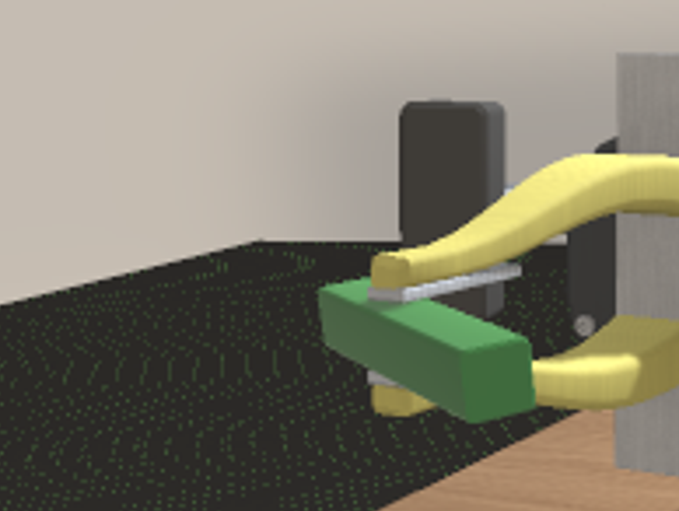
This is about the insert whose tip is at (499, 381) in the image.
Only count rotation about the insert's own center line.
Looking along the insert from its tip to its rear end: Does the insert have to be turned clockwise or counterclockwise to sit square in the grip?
clockwise
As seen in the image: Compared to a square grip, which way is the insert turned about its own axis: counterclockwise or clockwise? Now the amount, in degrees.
7 degrees counterclockwise
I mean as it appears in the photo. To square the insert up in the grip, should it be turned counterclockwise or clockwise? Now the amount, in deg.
7 degrees clockwise
